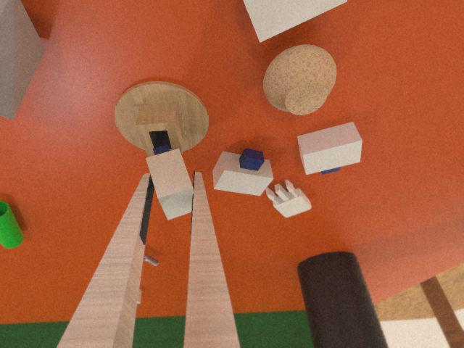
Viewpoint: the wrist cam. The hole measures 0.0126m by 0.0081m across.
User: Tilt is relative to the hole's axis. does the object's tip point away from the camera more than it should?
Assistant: no
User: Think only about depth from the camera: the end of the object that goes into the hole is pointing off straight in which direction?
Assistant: Toward the camera
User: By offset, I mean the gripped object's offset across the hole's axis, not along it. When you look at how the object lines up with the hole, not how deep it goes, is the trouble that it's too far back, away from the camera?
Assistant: Yes
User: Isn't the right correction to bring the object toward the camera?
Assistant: Yes
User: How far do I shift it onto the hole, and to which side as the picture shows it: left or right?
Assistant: 1.0 mm to the left
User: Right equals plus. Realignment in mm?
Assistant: -1.0 mm
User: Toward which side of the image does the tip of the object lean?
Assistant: Left
